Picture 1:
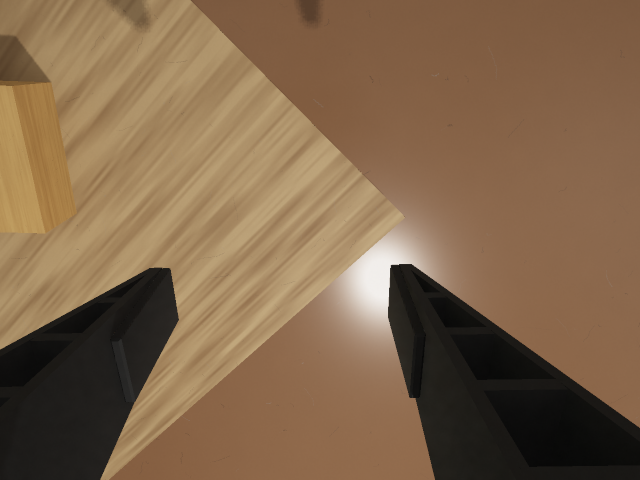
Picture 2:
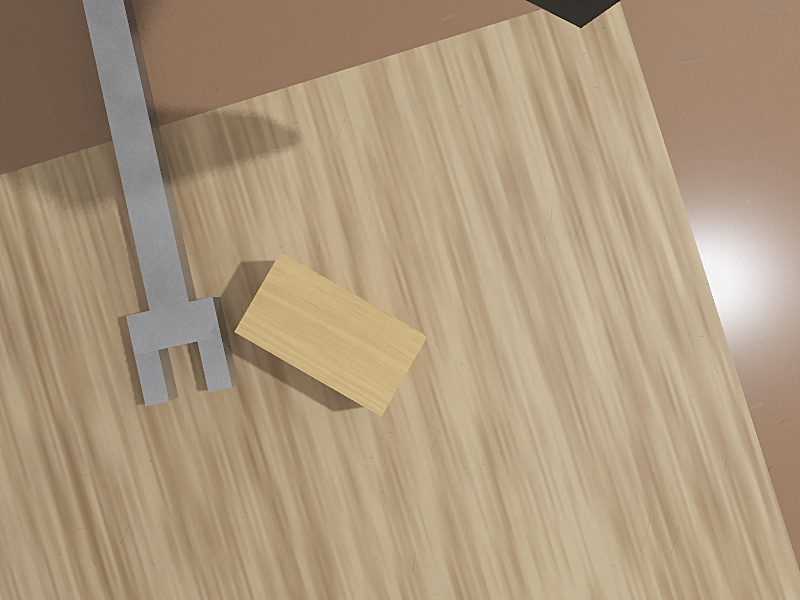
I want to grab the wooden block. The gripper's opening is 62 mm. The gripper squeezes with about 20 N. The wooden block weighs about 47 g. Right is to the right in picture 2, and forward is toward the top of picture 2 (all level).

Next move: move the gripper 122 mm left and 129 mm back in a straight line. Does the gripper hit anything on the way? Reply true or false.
false
